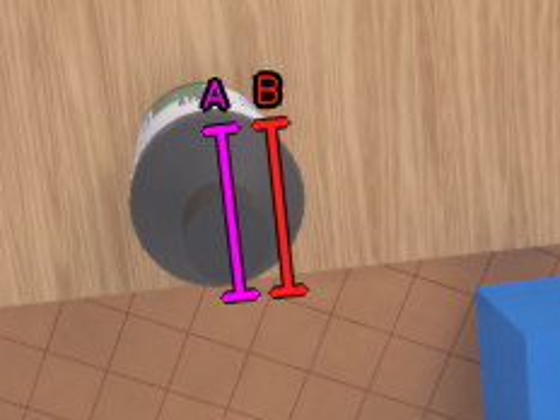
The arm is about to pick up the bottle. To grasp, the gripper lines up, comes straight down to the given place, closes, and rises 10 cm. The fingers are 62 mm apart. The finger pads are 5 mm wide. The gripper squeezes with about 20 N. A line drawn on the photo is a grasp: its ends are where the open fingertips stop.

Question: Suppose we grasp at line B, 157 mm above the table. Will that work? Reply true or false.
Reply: false
